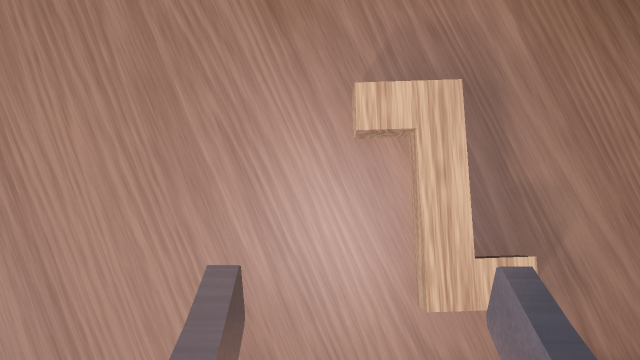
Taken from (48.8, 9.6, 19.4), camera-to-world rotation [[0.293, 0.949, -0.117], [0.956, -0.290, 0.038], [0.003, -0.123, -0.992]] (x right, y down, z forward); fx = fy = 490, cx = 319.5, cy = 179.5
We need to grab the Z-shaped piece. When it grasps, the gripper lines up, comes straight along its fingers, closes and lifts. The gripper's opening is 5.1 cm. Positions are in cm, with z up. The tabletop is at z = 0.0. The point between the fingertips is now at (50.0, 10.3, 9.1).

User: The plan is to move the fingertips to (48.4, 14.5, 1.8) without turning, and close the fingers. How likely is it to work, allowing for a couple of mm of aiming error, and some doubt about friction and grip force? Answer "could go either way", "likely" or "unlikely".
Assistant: likely
